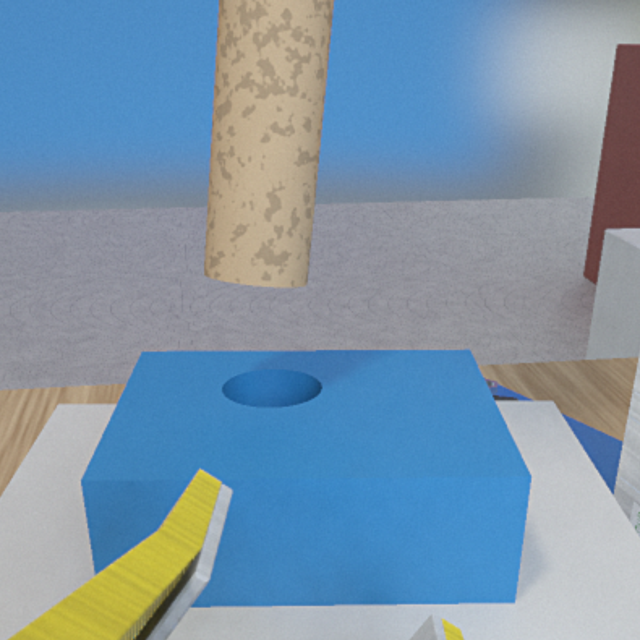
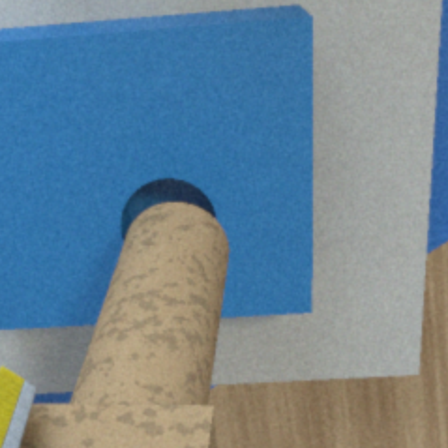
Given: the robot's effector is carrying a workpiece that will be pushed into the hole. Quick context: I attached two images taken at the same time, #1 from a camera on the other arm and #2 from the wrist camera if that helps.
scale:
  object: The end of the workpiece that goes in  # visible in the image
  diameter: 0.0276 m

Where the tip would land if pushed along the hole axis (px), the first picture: (260, 392)
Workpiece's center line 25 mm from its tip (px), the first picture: (263, 180)
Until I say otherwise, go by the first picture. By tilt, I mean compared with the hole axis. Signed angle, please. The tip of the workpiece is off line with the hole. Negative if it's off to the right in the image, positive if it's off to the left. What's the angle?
7°
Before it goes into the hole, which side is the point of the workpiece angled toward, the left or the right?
It's angled toward the left.
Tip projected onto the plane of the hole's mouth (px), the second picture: (179, 213)
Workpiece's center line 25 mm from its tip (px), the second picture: (165, 300)
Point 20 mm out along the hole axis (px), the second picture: (166, 248)
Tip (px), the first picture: (255, 279)
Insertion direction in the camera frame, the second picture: [0.05, -0.46, 0.89]
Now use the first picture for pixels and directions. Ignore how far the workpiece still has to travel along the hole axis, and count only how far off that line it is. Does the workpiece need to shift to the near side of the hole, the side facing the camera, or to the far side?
far
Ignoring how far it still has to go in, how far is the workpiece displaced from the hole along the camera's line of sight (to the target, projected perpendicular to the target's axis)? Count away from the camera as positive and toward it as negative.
-3.4 mm
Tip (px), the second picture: (176, 250)
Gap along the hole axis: 0.0326 m
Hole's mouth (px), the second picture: (168, 226)
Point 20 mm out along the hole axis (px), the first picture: (270, 320)
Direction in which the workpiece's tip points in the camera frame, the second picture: [0.14, -0.59, 0.79]
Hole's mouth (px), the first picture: (272, 387)
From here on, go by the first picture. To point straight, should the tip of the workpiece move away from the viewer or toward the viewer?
away
